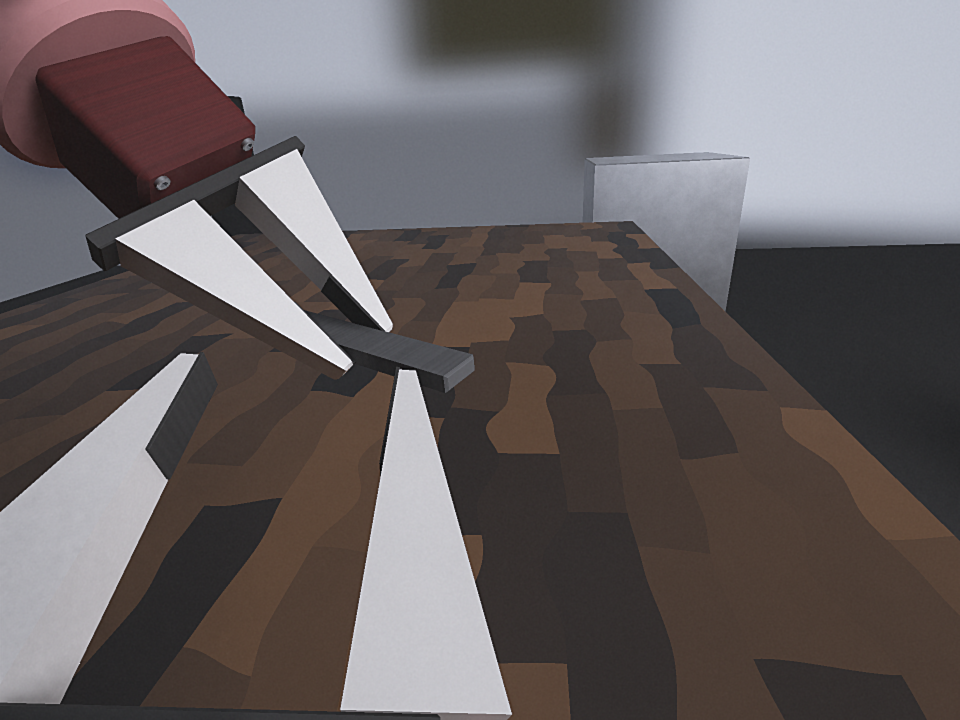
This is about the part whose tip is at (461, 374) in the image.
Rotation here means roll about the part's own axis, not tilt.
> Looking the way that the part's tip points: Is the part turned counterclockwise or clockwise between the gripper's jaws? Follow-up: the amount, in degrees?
counterclockwise, 13°
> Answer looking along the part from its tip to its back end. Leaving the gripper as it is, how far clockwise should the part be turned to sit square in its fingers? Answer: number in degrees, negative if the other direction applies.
-13
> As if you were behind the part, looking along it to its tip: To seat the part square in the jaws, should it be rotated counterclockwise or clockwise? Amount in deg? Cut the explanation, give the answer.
clockwise, 13°
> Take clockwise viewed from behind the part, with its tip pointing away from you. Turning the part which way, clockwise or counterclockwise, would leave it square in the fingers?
clockwise
